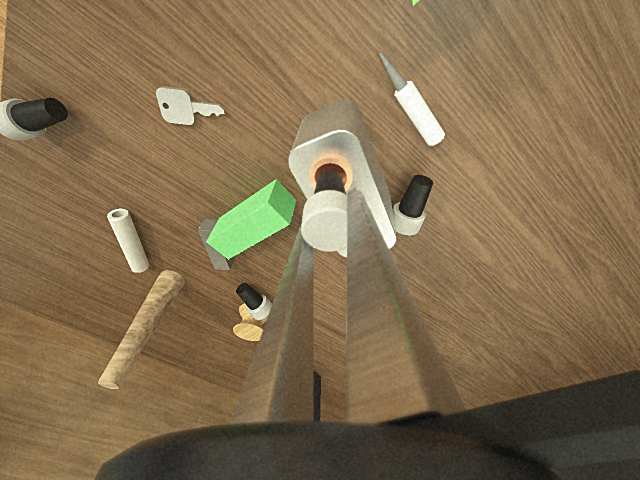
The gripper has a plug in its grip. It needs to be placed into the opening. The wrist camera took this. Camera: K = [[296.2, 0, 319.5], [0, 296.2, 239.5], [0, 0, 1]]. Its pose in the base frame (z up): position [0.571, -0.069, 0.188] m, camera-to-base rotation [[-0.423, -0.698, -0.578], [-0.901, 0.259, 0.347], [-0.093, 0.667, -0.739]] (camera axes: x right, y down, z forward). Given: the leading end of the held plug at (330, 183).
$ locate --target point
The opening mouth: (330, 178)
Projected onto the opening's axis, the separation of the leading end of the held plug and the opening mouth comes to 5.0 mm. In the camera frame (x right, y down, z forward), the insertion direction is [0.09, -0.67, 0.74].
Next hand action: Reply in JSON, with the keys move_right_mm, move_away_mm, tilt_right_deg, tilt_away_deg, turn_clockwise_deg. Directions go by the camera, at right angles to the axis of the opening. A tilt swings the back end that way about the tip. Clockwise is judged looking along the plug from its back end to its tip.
{"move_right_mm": 0.0, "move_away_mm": 0.0, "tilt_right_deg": -4, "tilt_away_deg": 1, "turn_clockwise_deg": 0}

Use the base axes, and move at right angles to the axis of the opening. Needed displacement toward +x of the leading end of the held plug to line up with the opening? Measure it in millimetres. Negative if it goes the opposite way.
0

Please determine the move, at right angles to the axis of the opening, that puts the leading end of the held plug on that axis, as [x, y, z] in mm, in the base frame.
[0.0, 0.0, 0.0]
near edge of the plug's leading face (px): (331, 171)
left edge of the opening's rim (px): (314, 176)
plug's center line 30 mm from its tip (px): (329, 218)
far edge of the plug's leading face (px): (328, 194)
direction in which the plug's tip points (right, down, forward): [0.03, -0.66, 0.75]
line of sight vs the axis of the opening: 30.4 deg
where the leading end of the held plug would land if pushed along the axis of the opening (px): (330, 178)
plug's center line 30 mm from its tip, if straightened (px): (325, 219)
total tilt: 3.8 deg
